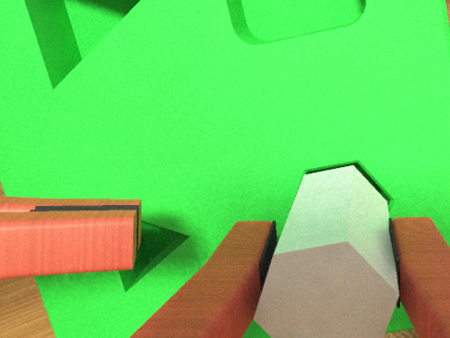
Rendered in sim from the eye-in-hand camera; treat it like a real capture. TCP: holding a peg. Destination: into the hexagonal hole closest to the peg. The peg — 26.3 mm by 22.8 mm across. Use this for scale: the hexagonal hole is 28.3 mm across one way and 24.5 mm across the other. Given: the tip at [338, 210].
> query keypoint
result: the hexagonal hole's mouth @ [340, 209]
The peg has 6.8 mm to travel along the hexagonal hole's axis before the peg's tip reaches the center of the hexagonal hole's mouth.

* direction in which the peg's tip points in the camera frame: [0.09, -0.21, 0.97]
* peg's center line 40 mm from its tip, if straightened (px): [333, 289]
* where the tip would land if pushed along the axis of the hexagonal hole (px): [338, 201]
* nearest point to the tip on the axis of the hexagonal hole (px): [340, 219]

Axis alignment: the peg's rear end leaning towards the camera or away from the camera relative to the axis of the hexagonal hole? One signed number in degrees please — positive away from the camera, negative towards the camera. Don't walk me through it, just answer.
-1

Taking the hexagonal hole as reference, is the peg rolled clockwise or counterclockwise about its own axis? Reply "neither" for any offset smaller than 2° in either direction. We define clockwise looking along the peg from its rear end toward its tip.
neither

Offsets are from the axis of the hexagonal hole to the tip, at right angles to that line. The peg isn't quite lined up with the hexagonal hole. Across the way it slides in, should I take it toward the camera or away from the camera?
away

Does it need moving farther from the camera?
Yes.

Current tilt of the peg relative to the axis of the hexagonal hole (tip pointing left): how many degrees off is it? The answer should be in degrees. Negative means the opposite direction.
-2
